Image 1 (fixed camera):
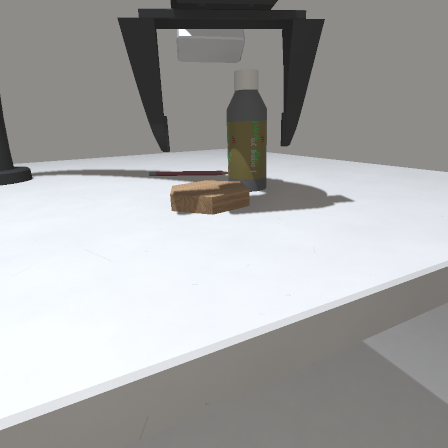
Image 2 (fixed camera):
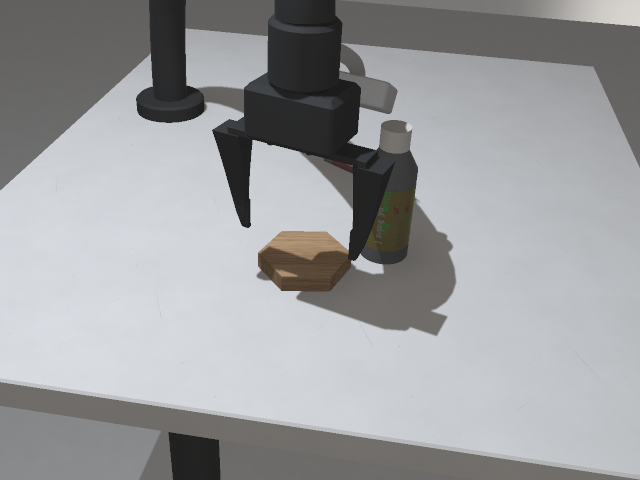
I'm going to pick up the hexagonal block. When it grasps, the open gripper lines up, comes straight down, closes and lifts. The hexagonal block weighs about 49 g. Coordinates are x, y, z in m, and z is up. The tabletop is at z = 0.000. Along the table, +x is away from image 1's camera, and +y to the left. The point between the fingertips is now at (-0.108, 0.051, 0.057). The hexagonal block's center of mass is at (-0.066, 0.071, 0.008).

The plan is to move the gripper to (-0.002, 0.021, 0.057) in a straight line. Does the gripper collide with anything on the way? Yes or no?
No
